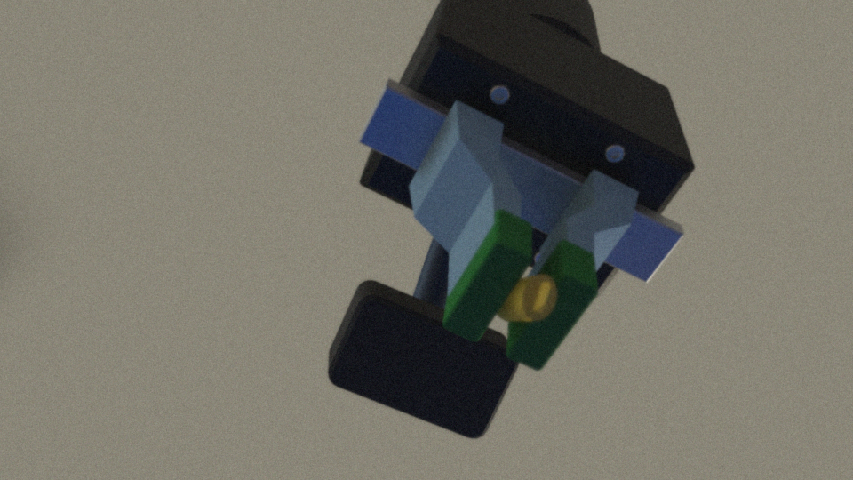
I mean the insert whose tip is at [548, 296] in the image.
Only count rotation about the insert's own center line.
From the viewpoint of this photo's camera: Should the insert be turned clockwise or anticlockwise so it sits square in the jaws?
Clockwise
